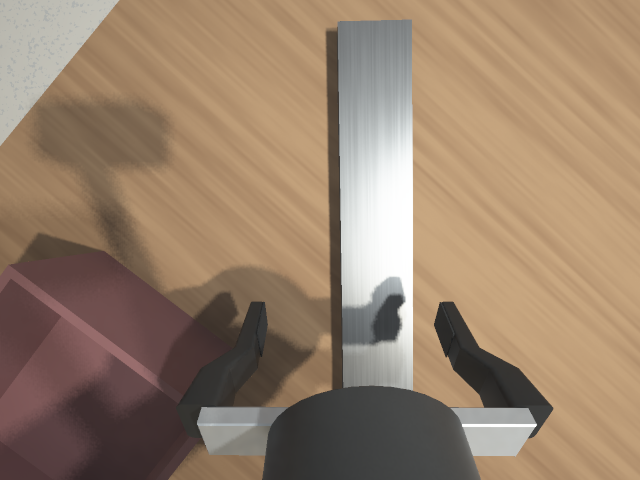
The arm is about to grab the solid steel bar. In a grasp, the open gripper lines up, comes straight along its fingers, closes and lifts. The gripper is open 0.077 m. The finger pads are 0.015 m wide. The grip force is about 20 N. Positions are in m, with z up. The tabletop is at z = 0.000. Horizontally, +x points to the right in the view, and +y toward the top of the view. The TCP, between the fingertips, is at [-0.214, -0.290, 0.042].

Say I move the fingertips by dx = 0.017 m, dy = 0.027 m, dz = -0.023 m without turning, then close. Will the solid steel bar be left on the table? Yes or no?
Yes

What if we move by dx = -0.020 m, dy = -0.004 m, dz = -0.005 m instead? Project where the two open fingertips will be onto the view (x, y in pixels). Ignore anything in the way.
[225, 318] and [388, 318]

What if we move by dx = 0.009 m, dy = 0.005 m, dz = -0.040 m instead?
[293, 284] and [428, 284]
